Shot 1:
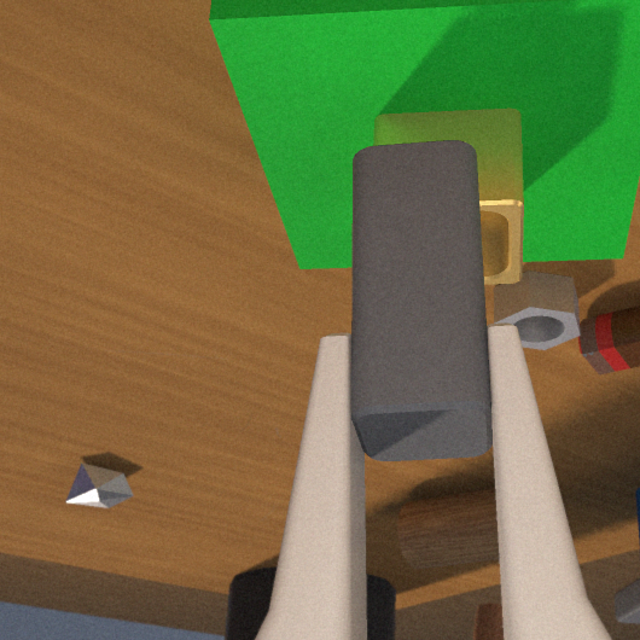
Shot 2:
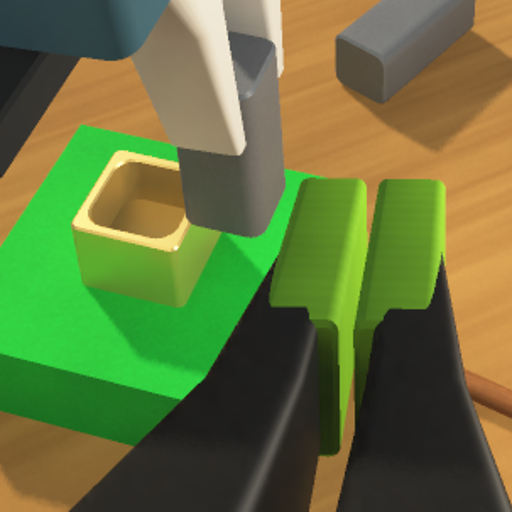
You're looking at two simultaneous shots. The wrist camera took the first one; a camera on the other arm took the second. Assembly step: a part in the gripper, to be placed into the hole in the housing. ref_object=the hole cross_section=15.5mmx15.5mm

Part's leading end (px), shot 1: (417, 179)
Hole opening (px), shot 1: (450, 248)
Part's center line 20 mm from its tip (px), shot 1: (421, 327)
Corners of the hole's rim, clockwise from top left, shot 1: (385, 216), (509, 211), (508, 278), (398, 281)
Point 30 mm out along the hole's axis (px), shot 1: (449, 460)
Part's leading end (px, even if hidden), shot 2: (236, 202)
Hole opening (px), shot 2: (144, 197)
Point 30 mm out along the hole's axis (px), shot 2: (125, 64)
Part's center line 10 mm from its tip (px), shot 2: (232, 161)
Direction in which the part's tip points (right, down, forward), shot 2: [-0.01, 0.75, 0.66]
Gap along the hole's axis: 0.04 cm
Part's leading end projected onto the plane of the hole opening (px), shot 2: (236, 204)
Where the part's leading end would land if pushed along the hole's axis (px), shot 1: (417, 176)
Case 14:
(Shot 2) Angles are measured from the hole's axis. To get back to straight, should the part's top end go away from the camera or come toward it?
Away
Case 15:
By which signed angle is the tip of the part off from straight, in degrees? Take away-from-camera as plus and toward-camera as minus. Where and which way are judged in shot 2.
+2°
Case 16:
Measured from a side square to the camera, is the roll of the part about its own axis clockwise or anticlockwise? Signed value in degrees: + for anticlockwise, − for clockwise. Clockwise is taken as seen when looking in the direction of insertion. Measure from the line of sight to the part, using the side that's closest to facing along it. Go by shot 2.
-25
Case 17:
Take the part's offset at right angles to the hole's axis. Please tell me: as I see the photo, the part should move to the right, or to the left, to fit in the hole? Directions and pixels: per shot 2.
To the left
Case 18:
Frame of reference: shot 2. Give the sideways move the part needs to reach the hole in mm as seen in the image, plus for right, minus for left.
-15.0 mm
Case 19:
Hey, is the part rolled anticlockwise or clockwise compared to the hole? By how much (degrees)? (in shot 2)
0 degrees
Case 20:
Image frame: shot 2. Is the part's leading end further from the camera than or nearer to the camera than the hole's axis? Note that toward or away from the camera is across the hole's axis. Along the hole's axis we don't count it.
Nearer
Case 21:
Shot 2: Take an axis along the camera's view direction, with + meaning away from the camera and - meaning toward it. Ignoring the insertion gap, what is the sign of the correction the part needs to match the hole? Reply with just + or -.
+
